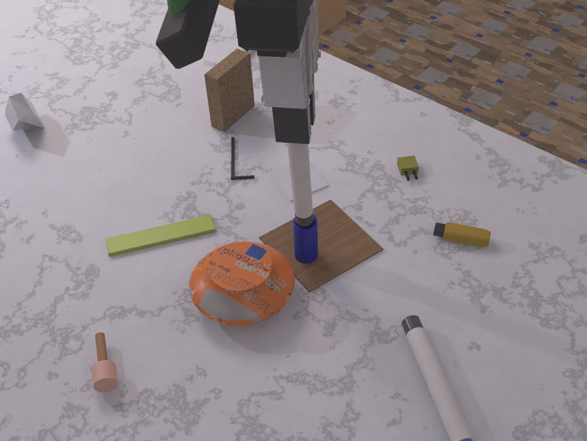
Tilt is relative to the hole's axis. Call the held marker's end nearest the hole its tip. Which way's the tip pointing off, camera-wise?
Away from the camera.
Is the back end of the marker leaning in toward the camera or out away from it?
toward
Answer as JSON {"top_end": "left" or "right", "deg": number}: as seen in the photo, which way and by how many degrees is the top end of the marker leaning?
{"top_end": "left", "deg": 2}
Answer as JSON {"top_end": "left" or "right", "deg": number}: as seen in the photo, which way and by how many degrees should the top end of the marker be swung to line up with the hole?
{"top_end": "right", "deg": 2}
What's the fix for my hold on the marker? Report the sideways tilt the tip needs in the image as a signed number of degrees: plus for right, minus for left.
-2°
